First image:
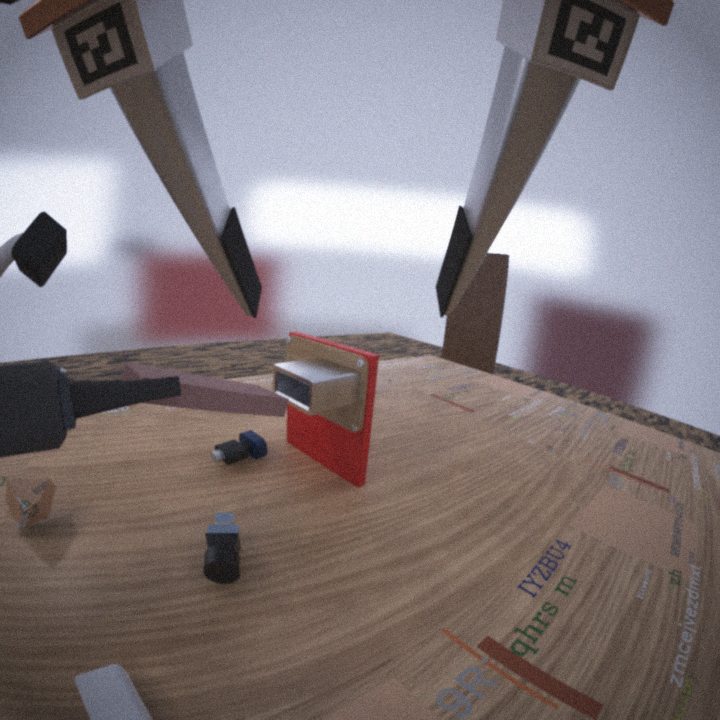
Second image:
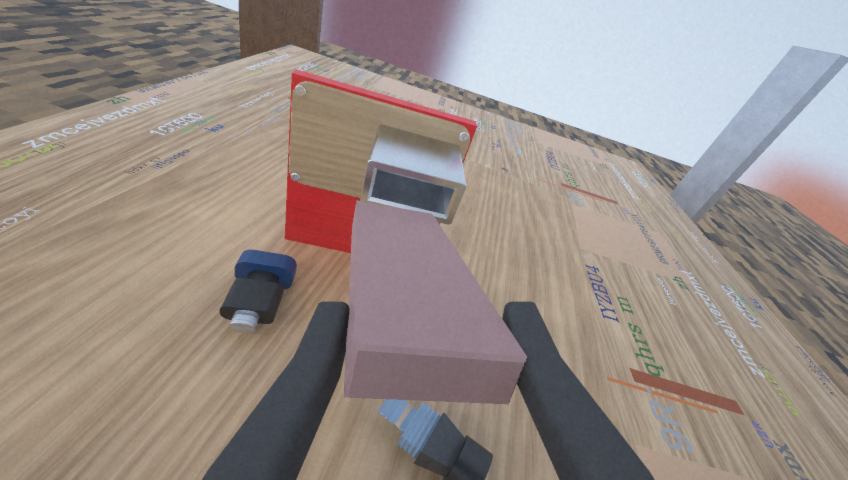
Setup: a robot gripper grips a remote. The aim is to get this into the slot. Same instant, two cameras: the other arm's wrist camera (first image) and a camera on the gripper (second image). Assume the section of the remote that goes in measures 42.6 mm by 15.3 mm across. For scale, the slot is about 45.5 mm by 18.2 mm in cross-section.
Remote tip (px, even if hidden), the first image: (271, 400)
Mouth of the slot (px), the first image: (290, 388)
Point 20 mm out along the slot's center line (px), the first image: (270, 393)
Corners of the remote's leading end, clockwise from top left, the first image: (258, 386), (288, 400), (284, 415), (255, 400)
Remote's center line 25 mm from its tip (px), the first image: (247, 397)
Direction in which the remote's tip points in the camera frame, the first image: [0.56, 0.17, 0.81]
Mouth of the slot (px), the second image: (412, 194)
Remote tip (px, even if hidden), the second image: (392, 219)
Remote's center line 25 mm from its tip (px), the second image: (397, 235)
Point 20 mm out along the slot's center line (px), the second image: (411, 214)
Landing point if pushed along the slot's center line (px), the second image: (394, 205)
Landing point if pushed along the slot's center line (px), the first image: (284, 397)

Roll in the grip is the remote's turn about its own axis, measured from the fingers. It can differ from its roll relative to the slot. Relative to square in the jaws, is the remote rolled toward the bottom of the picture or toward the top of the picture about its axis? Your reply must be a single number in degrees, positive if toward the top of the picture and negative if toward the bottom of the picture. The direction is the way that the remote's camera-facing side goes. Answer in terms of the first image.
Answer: -13.1

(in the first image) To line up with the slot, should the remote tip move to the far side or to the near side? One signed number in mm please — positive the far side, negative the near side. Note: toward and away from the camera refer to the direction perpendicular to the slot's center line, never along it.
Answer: -11.7

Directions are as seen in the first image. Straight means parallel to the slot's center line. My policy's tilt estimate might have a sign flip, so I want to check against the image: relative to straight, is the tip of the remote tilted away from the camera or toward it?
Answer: The tip is tilted away from the camera.

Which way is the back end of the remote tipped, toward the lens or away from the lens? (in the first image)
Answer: Toward the lens

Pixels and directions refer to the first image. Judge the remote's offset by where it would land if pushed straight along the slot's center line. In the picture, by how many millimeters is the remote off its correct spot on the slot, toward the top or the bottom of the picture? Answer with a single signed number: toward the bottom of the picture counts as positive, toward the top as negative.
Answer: +6.0 mm

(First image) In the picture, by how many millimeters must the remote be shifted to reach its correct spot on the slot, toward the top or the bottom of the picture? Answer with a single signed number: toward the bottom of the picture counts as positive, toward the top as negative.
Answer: -6.0 mm
